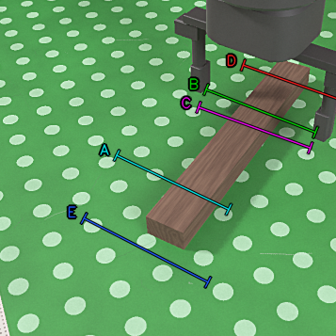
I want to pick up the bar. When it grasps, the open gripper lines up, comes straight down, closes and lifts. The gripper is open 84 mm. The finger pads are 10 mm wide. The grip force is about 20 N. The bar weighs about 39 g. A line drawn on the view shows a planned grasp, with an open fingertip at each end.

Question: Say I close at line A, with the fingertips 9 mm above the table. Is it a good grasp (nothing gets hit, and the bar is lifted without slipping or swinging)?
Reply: Yes.
